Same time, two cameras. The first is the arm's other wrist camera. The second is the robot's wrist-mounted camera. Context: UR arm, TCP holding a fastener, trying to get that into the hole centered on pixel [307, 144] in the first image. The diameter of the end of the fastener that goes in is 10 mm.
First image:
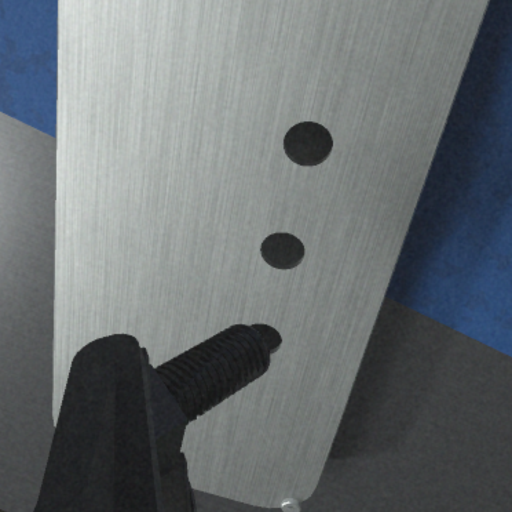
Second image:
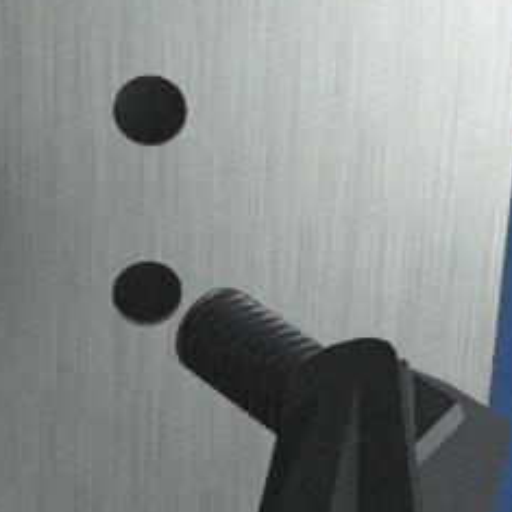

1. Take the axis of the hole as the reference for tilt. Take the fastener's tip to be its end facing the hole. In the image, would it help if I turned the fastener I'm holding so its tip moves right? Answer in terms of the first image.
No
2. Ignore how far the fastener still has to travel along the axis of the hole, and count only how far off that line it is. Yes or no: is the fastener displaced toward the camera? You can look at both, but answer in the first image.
No
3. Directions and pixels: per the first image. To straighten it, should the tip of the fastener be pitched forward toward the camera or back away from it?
The tip should be pitched forward toward the camera.
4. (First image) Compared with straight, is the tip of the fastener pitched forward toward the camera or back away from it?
The tip is pitched back away from the camera.
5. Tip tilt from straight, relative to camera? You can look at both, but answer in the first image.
8.1° away from the camera.
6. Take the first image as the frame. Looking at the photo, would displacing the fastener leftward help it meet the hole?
No
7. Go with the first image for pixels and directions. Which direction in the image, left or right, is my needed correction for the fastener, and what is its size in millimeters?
Right, 2 mm
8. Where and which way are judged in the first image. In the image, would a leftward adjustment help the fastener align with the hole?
No
